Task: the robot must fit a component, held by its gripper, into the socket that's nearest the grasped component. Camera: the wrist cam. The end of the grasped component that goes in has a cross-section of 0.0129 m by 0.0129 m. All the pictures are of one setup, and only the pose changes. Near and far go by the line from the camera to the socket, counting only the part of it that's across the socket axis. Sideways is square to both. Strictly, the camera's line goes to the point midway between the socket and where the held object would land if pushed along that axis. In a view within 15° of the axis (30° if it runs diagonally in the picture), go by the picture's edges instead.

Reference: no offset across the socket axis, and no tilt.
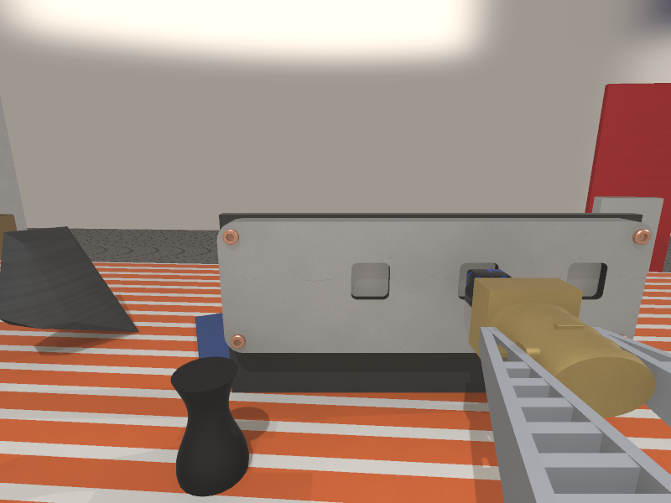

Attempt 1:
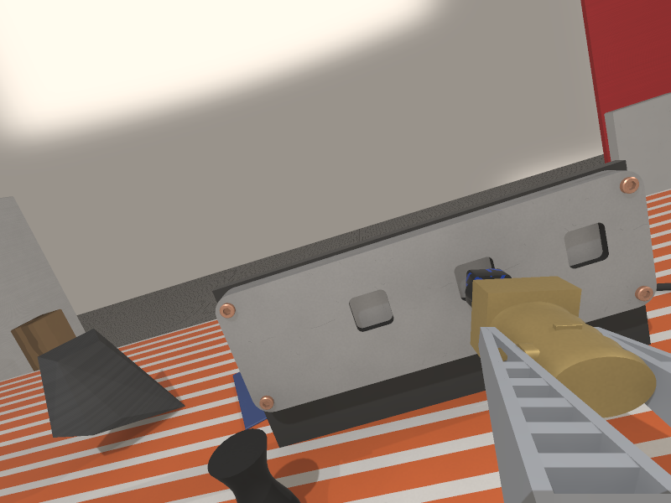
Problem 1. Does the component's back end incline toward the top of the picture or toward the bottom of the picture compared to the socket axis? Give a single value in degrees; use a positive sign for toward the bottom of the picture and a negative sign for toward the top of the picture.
0.0
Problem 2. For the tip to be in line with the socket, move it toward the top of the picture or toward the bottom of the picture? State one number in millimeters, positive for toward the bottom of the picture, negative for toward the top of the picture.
-1.7
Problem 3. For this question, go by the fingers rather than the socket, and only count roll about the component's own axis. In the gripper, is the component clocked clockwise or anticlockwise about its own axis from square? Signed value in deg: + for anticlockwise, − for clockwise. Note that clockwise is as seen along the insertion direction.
2.8
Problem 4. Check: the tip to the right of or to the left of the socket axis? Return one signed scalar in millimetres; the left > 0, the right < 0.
-1.7
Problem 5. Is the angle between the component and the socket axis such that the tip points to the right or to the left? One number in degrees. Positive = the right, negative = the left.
0.0
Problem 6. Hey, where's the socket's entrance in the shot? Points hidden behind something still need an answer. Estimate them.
(476, 279)
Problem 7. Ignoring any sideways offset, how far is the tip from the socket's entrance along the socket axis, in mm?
2.0 mm

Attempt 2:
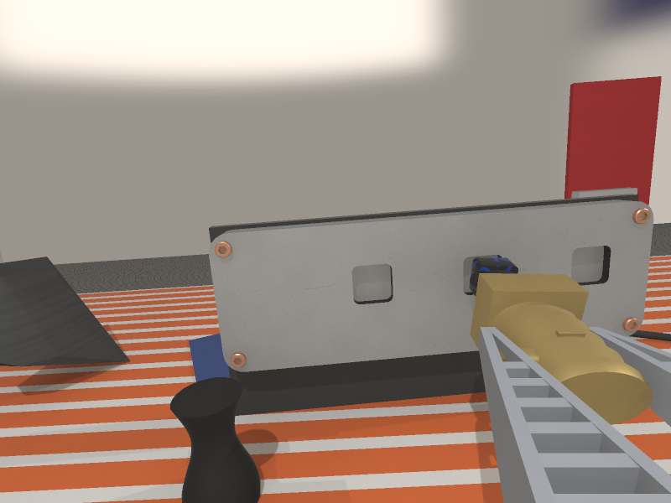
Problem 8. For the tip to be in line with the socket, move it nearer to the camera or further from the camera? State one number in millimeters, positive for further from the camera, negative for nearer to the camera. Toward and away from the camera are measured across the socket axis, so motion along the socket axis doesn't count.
-0.6
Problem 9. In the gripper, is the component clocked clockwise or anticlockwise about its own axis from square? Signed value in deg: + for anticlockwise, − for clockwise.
0.1
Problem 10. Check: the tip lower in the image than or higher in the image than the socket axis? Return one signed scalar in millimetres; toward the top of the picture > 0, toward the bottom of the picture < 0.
1.5
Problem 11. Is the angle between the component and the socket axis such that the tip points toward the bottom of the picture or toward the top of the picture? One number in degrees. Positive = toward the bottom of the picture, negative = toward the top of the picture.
-10.1
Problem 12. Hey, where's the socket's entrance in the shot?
(482, 275)
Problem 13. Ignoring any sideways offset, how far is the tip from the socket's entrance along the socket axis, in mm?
1.5 mm

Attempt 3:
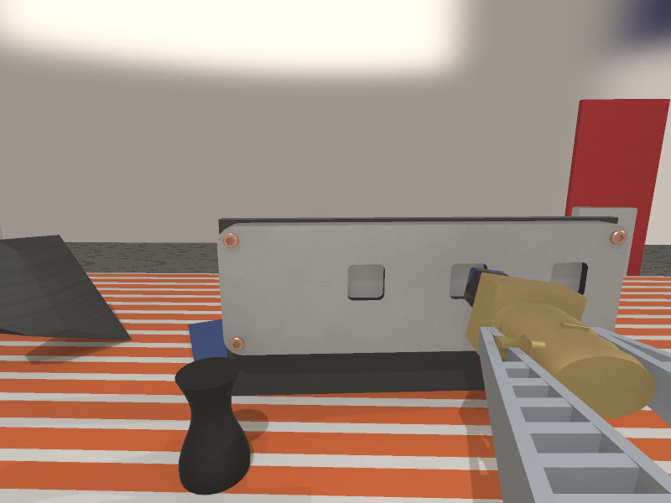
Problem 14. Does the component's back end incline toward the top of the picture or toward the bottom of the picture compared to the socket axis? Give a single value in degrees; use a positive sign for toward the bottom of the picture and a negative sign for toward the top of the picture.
1.8
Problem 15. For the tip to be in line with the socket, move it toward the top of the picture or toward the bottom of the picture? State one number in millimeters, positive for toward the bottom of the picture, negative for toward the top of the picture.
1.9
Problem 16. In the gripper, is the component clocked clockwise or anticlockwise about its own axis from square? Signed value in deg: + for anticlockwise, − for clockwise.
-8.8
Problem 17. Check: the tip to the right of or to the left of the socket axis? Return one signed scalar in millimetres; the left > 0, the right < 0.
-1.0
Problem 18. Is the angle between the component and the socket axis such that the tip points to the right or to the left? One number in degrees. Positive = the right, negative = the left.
2.3
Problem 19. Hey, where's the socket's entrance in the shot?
(468, 281)
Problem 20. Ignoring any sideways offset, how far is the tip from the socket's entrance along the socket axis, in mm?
11.3 mm
